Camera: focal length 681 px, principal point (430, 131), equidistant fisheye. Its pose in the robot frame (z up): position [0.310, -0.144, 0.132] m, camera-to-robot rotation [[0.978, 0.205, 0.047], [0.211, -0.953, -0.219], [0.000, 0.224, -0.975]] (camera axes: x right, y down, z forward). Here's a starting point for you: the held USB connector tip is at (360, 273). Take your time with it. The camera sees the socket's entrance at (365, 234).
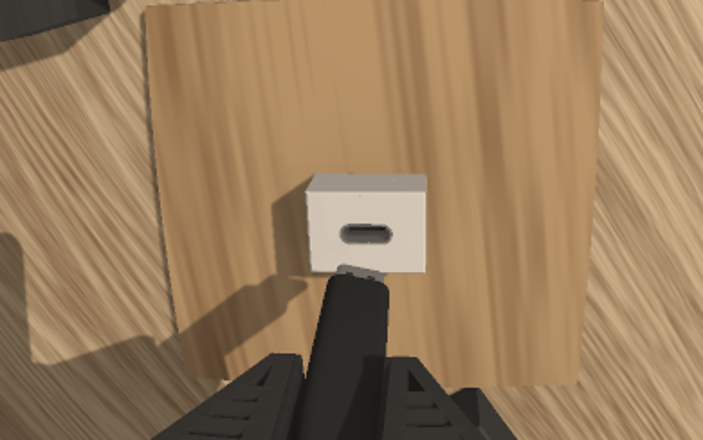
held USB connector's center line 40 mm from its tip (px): (339, 421)
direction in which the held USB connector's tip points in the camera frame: [-0.03, -0.27, 0.96]
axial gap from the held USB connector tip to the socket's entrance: 9.5 mm
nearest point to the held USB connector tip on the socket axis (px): (360, 254)
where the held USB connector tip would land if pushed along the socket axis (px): (365, 251)
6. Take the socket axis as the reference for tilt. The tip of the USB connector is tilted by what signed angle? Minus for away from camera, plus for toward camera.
+2°
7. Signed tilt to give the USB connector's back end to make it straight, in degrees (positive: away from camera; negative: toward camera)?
-2°
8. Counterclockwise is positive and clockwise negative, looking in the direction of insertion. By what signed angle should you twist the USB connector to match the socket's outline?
+13°
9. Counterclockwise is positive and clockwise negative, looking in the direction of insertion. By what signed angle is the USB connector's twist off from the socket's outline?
-13°
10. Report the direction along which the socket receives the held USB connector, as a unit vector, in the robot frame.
[0.00, 0.00, -1.00]
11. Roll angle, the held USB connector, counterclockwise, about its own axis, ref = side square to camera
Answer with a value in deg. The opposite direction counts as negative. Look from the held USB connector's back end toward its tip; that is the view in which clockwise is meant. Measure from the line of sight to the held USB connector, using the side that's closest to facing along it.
-3
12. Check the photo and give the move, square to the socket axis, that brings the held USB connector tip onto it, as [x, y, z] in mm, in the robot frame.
[-0.5, 3.5, 0.0]
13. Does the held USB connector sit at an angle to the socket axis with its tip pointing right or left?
left
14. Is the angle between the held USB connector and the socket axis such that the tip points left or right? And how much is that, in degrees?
left, 2°
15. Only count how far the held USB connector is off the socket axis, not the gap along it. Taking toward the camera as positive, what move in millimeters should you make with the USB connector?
3.4 mm
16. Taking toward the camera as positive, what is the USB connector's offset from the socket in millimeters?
-3.4 mm
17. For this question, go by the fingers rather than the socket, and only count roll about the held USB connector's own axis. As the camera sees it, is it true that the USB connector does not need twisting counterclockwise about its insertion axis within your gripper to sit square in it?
No
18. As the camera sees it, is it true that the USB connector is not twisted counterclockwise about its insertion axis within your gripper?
Yes
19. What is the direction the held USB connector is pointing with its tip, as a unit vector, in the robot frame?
[-0.04, 0.04, -1.00]
